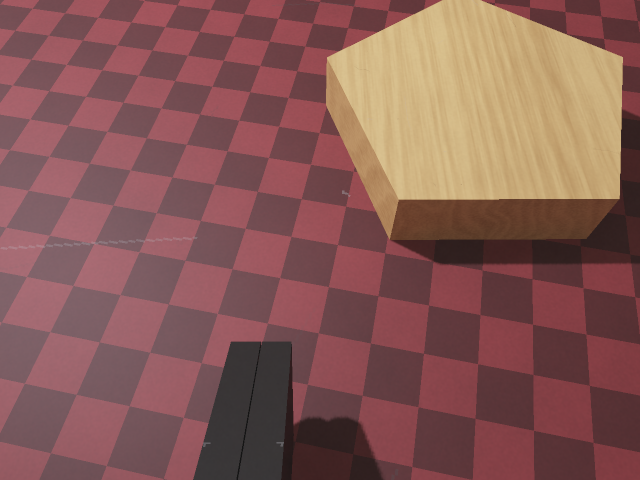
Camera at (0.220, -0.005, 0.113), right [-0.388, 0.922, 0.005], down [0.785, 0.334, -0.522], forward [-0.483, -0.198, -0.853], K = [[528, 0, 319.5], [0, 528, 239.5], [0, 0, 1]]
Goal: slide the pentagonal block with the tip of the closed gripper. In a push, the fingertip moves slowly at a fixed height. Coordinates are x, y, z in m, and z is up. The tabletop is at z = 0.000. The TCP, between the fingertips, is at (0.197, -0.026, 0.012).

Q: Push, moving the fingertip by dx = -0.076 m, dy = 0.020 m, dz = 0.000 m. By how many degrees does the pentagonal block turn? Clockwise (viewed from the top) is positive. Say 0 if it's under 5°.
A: 0
